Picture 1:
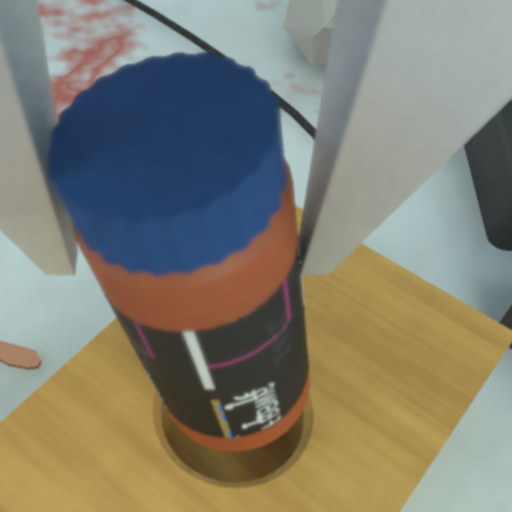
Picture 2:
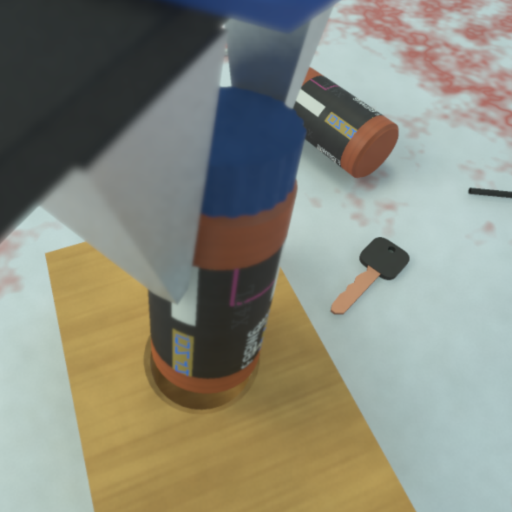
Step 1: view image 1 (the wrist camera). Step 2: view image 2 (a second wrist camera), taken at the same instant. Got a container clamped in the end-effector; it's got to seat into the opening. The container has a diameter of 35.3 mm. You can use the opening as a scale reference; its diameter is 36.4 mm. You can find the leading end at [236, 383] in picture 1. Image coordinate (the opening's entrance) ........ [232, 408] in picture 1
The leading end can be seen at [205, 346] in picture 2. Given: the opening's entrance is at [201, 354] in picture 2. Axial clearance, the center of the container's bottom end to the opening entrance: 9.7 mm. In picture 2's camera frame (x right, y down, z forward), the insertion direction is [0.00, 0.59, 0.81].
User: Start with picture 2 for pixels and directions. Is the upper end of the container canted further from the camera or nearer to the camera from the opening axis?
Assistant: further
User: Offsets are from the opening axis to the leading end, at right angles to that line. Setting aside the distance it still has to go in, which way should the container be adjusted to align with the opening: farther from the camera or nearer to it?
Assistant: Farther
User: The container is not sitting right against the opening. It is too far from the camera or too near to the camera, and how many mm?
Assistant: Too near to the camera, by 1.4 mm.
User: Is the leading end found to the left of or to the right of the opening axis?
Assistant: right
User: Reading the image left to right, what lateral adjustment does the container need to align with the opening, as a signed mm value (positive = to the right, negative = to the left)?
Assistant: -1.5 mm
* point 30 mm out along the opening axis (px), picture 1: [240, 347]
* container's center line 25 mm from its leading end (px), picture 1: [220, 331]
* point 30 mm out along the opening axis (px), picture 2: [199, 314]
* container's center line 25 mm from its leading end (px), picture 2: [209, 298]
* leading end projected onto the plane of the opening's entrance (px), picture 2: [206, 358]
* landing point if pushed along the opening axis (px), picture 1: [233, 401]
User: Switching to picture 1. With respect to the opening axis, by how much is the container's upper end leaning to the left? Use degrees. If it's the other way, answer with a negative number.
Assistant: +11
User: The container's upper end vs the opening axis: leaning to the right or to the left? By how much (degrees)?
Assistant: 11° left
